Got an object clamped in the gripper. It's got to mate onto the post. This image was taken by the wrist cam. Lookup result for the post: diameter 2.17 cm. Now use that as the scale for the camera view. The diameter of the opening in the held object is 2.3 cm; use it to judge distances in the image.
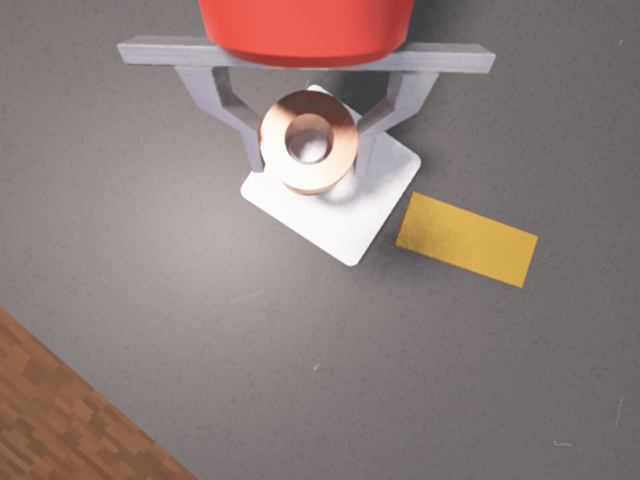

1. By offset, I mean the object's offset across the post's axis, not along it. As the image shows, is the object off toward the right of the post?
Yes

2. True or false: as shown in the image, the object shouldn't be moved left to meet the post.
False

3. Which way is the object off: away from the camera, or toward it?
toward

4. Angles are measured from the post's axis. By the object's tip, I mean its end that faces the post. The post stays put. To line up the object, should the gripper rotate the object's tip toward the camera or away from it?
Rotate the tip 3° toward the camera.

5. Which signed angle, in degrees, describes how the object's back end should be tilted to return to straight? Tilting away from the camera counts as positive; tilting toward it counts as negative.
+3°

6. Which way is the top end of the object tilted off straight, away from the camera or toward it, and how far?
Toward the camera, 3 degrees

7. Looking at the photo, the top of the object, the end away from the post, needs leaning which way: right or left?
right

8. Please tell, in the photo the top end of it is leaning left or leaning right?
left

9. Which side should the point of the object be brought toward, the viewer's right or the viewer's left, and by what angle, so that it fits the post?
The viewer's left, 3°
